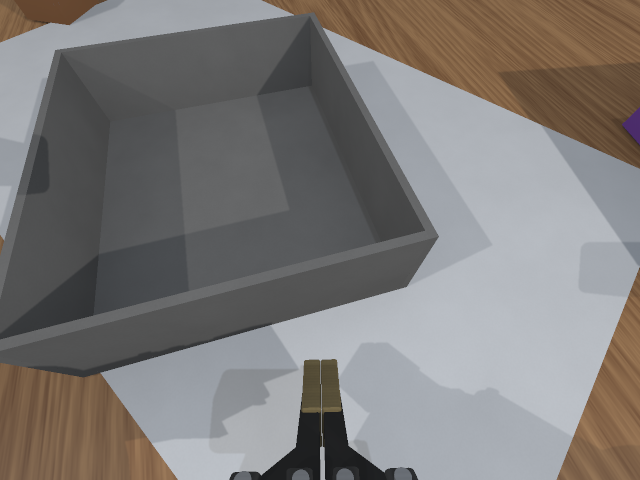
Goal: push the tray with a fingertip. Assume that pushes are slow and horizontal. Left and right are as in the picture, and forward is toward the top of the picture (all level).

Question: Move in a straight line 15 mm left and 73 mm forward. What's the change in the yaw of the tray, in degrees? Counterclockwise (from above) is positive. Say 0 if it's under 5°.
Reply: 8
